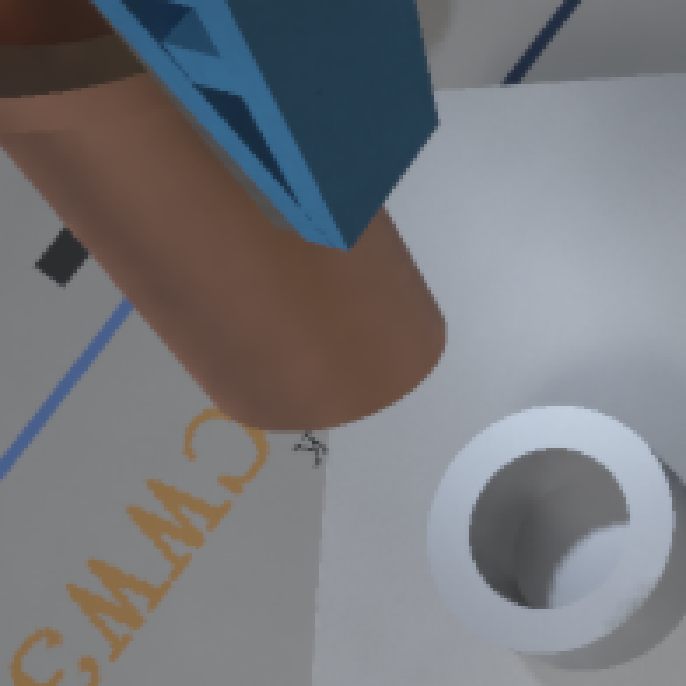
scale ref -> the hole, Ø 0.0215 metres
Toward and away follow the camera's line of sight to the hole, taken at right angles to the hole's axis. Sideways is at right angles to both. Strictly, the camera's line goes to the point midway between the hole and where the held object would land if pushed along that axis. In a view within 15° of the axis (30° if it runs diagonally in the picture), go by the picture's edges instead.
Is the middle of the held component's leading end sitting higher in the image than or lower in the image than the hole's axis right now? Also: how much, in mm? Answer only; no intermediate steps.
Higher, 2.3 mm
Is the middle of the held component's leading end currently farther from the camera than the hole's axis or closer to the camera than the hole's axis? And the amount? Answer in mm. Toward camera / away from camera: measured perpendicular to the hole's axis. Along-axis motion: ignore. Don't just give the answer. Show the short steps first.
Leading end at (329,352), hole at (548,527)
Gap along the axis ≈ 37.2 mm
Pushed straight in, it lands at (536,497)
Its miss has a component of 27.7 px farther from the camera
Scale that way ≈ 7.16 px/mm
Offset = 27.7 / 7.16 = 3.9 mm
So: Farther, 3.9 mm
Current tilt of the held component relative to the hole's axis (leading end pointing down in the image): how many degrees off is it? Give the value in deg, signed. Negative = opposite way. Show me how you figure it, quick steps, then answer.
Leading end at (329,352)
20 mm back along its center line: (180,130)
If it were straight, that would be at (132,214)
The difference has a component of 98.8 px up in the image
At about 13.33 px/mm, that's 98.8 / 13.33 = 7.4 mm
Its rear end leans asin(7.4 / 20) = 22° that way, so its leading end points down in the image
So: 22
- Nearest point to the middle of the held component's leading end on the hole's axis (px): (345,393)
